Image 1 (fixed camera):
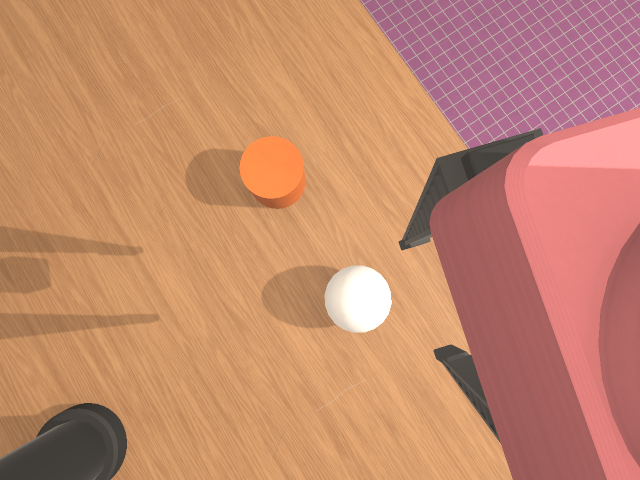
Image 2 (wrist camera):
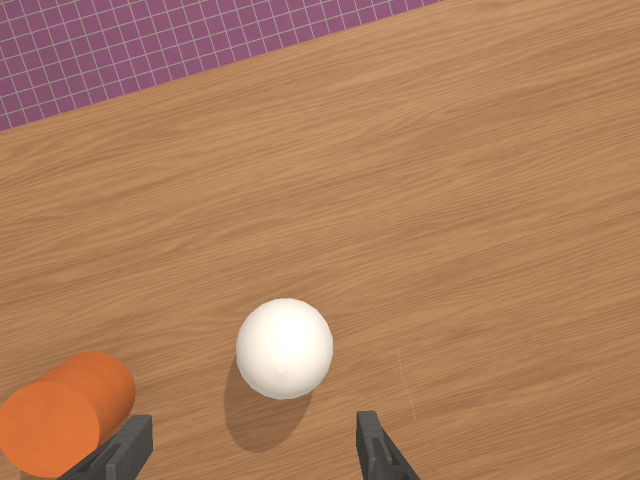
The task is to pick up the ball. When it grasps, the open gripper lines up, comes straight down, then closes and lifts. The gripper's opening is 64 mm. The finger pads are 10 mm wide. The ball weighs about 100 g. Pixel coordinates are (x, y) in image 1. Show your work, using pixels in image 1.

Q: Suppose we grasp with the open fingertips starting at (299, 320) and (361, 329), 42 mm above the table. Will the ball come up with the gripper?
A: Way in: a finger hits the ball at (365, 325).
Answer: No.
